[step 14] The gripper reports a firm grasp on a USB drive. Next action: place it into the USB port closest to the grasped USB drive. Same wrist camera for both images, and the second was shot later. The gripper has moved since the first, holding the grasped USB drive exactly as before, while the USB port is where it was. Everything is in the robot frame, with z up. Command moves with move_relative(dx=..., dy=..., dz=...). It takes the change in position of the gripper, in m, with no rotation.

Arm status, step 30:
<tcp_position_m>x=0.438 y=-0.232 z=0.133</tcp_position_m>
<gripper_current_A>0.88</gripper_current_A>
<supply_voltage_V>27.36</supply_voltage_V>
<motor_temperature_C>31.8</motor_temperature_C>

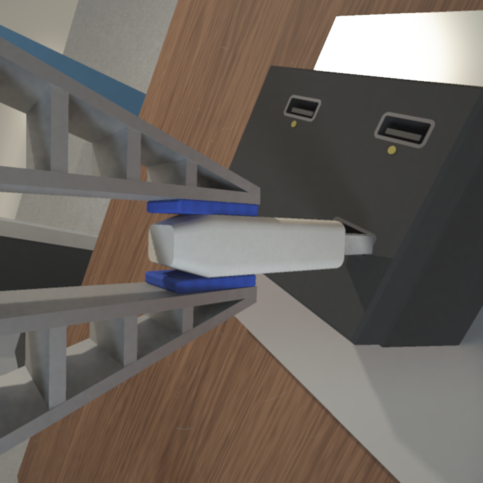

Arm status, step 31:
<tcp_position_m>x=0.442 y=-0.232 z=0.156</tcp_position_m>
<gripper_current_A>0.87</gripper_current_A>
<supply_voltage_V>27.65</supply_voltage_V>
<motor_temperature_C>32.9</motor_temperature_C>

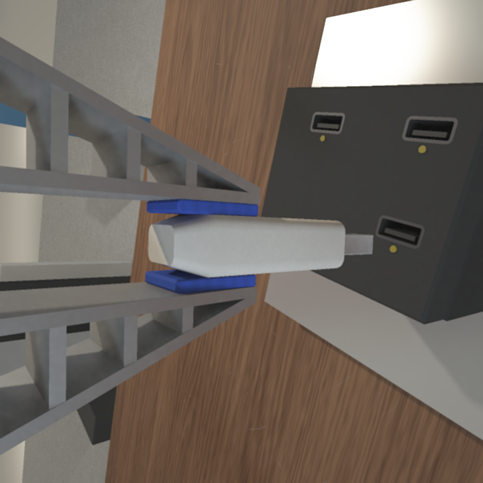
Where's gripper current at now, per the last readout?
0.87 A
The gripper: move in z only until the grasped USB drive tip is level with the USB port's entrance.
move_relative(dx=0.000, dy=0.000, dz=-0.026)
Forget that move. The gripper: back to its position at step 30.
move_relative(dx=-0.004, dy=0.000, dz=-0.023)
